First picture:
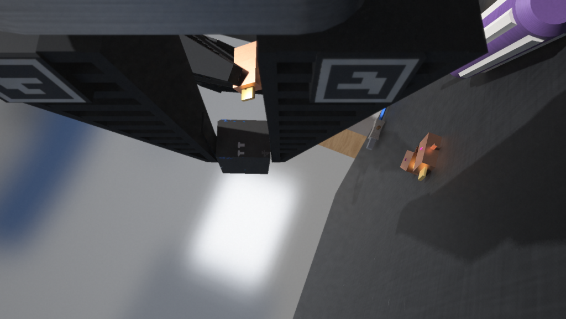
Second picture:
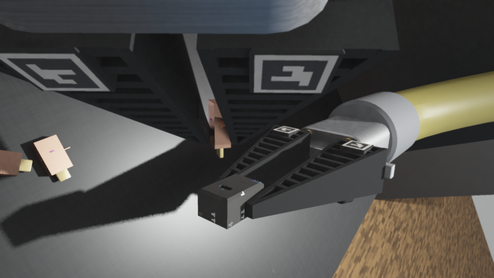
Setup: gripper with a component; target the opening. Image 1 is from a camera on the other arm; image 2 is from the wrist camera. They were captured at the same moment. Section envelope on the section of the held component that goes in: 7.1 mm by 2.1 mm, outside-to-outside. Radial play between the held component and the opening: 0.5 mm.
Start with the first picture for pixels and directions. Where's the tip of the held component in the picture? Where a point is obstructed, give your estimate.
(247, 99)
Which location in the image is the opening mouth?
(246, 134)
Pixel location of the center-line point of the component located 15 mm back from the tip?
(248, 71)
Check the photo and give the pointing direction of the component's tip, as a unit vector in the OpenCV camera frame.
[0.00, 0.96, -0.27]
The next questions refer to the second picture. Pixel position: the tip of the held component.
(219, 155)
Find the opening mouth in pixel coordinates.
(225, 187)
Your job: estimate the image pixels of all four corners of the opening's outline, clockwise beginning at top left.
(218, 186), (222, 184), (233, 188), (229, 190)
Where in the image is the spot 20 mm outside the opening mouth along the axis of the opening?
(226, 152)
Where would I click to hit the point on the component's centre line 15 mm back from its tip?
(219, 127)
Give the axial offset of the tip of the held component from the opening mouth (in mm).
19
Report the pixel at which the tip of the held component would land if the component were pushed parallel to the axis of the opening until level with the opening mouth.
(219, 190)
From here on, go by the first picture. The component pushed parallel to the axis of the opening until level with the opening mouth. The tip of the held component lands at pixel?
(246, 137)
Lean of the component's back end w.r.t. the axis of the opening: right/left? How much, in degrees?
0 degrees
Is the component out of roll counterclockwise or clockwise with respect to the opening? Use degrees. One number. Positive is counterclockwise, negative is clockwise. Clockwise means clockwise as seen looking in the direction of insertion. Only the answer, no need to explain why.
-33
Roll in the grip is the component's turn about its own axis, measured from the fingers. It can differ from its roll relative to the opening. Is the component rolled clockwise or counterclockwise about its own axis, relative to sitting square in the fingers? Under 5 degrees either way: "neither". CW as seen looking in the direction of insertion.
Counterclockwise
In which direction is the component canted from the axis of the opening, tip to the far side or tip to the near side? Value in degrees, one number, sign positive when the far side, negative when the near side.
-2
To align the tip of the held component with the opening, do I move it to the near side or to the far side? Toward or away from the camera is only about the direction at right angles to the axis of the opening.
Near side
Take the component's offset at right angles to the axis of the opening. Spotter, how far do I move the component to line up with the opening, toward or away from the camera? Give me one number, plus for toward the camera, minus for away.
+5 mm
